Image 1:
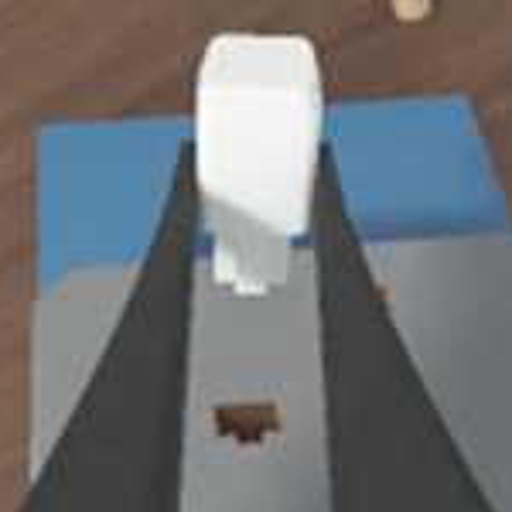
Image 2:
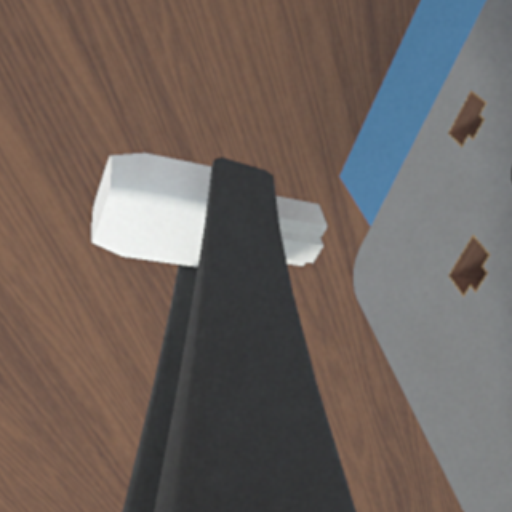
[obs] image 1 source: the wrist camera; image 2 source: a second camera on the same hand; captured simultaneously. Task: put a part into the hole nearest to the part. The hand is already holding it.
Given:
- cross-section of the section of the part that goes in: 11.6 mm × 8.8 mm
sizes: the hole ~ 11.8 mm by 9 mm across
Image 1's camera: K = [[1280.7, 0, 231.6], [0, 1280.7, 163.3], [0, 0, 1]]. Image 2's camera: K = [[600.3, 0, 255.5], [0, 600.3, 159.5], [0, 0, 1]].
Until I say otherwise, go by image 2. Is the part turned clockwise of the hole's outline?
Yes.
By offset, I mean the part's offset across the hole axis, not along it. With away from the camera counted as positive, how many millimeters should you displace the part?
-0.9 mm
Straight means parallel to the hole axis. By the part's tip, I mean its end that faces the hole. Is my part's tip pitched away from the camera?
Yes.
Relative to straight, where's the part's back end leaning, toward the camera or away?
It's leaning toward the camera.
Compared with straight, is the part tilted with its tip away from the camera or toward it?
It's tilted with its tip away from the camera.
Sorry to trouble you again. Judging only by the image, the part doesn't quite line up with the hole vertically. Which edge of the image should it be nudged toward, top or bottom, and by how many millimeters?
Bottom, 1.1 mm
